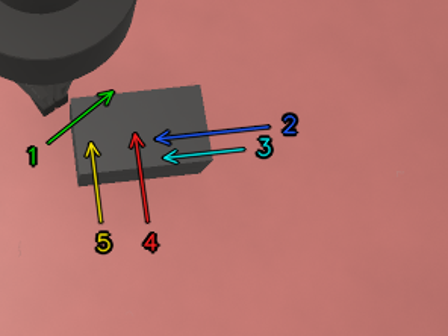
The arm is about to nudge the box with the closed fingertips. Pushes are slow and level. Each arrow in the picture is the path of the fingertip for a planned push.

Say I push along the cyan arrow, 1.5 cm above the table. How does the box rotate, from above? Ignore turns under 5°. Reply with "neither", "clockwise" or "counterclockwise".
clockwise
